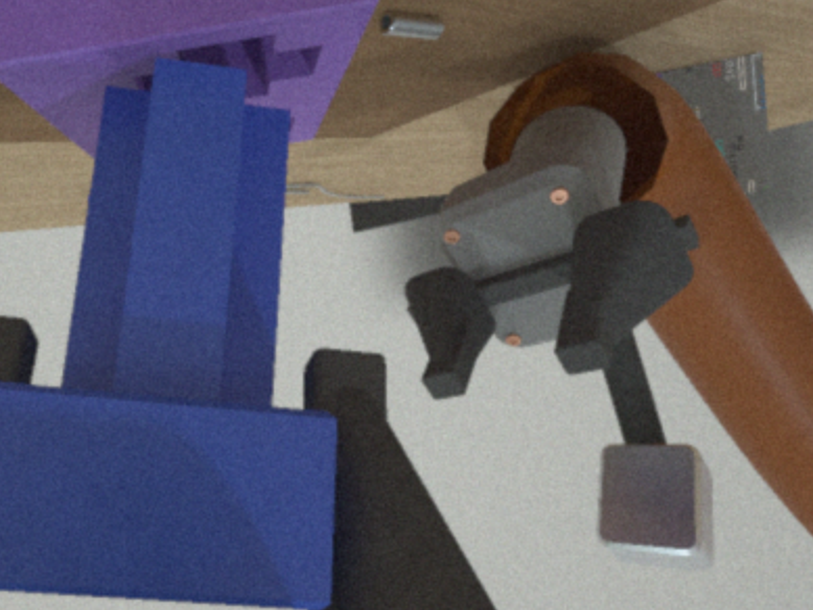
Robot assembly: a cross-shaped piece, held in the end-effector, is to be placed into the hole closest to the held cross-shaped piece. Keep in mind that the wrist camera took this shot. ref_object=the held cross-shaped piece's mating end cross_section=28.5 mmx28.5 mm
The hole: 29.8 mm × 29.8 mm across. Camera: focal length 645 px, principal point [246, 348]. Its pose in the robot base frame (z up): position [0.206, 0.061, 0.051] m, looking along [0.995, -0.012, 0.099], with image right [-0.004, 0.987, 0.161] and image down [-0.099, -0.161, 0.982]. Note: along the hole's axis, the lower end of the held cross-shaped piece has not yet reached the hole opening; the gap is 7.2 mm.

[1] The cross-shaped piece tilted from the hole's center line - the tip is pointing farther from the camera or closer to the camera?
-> Farther
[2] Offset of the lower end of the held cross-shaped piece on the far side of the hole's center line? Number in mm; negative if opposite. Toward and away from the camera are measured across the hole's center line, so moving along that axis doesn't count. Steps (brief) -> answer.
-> Tip at [197, 122], hole at [228, 75]
Gap along the axis ≈ 7.2 mm
Pushed straight in, it lands at [190, 77]
Its miss has a component of 4.5 px closer to the camera
Scale that way ≈ 1.98 px/mm
Offset = 4.5 / 1.98 = 2.3 mm
Answer: -2.3
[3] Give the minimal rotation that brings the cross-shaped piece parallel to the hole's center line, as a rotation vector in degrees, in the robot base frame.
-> [-13, 21, 0]
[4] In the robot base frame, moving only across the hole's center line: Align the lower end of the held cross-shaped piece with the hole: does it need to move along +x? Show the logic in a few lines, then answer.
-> Move right ≈ 6.2 mm, along [0.00, 1.00, 0.00]
Move farther from the camera ≈ 2.3 mm, along [1.00, 0.00, 0.00]
x: 6.2 × 0.0 + 2.3 × 1.0 = 2.3 mm
Answer: Yes
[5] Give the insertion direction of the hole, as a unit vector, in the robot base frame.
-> [0.00, 0.00, -1.00]
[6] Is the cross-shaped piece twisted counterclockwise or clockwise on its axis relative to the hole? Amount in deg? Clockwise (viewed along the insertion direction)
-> 7 deg clockwise
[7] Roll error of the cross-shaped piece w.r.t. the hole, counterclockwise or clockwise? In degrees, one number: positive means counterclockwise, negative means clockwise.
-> -7
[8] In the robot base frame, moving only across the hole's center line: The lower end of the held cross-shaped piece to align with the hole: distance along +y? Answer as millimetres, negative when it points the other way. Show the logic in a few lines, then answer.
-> Move right ≈ 6.2 mm, along [0.00, 1.00, 0.00]
Move farther from the camera ≈ 2.3 mm, along [1.00, 0.00, 0.00]
y: 6.2 × 1.0 + 2.3 × 0.0 = 6.2 mm
Answer: 6.2
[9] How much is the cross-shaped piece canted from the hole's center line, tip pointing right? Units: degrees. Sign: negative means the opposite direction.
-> 13
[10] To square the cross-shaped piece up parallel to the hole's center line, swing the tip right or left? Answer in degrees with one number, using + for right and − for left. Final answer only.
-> -13
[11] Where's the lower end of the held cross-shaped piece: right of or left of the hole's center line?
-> Left
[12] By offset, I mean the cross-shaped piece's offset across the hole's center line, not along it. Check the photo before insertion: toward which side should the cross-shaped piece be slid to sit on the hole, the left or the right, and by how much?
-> The right, 6.2 mm
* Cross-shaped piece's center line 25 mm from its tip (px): [183, 264]
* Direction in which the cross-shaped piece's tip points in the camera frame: [0.07, -0.96, 0.26]
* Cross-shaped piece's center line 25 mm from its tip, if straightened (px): [223, 274]
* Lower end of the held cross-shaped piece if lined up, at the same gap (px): [235, 120]
